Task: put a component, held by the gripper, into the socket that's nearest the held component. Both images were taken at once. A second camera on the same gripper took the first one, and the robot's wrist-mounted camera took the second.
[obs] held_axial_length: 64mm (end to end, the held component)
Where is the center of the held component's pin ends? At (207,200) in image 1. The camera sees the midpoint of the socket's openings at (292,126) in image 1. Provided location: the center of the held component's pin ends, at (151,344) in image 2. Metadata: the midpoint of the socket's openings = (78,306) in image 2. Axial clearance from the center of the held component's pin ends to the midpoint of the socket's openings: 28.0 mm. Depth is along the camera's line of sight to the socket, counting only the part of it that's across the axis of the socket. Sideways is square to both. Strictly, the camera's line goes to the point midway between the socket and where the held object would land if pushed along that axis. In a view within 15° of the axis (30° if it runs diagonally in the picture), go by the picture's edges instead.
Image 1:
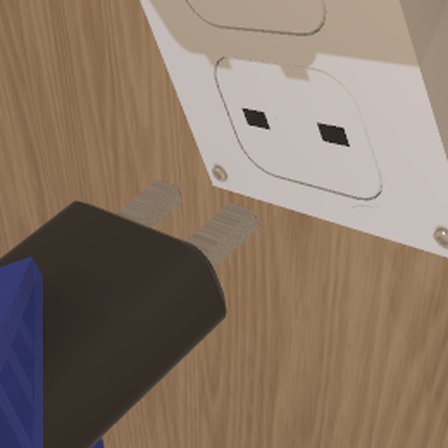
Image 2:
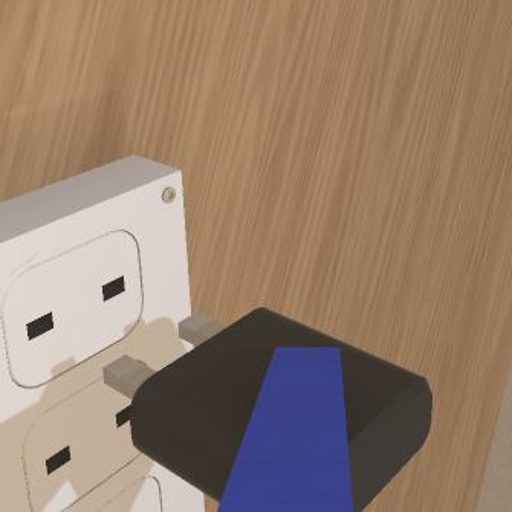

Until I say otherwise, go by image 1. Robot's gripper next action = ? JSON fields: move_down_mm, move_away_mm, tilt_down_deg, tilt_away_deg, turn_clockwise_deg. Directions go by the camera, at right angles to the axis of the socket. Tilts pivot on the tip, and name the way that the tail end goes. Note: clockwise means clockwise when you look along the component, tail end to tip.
{"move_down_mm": -0.1, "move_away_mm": -0.1, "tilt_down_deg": 0, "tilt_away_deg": 0, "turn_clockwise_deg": 0}

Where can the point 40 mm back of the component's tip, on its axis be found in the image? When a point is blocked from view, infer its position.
(60,326)

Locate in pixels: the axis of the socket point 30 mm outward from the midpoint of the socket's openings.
(200,206)

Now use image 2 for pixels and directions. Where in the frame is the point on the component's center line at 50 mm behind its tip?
(318,433)

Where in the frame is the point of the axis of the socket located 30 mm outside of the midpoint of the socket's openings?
(157,348)

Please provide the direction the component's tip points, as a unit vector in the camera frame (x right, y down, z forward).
[-0.80, -0.19, 0.57]

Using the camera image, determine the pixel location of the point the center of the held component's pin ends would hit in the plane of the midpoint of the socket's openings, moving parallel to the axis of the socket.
(78,306)

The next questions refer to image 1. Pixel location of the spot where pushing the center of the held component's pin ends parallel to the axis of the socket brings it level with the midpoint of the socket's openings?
(292,126)
